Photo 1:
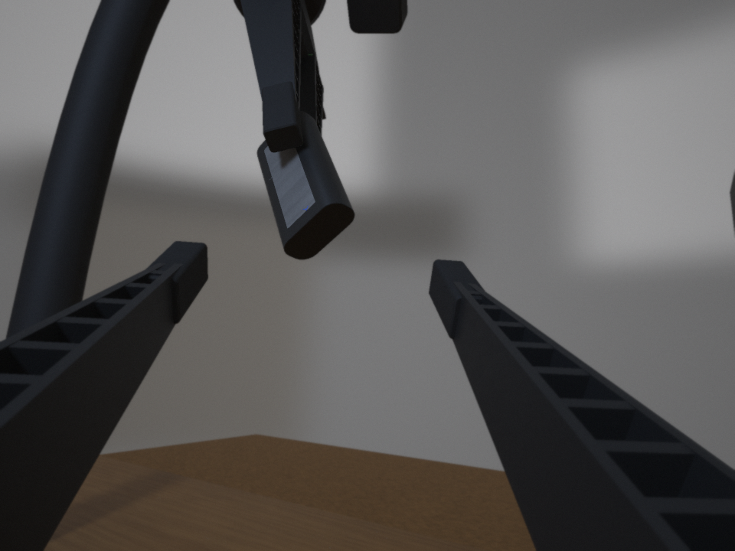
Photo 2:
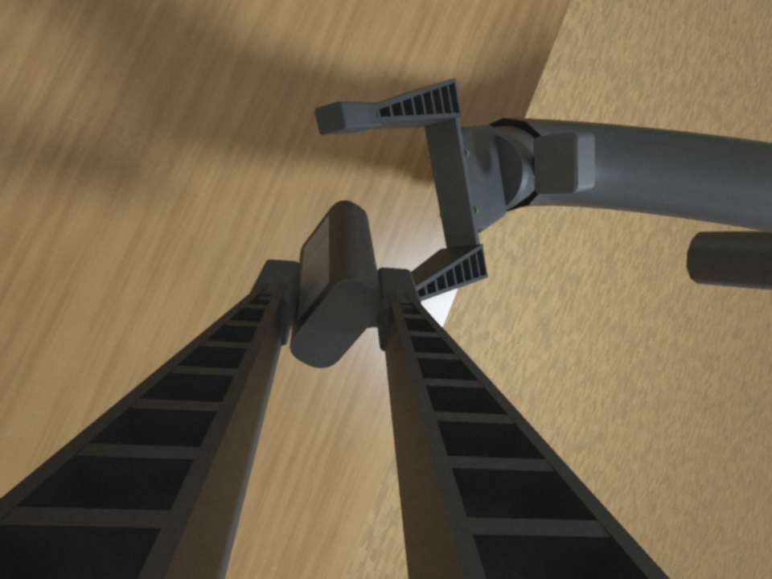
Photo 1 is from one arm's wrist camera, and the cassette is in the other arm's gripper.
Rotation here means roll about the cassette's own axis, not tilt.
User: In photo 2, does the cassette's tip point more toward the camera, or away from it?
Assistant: away
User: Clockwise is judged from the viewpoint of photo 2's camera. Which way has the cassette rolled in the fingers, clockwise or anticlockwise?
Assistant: clockwise
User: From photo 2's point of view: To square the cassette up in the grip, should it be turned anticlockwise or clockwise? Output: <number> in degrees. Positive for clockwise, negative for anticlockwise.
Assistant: -32
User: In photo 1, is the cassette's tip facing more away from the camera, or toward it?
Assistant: toward
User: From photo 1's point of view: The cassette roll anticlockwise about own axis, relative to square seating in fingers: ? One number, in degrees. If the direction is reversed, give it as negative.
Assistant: 32
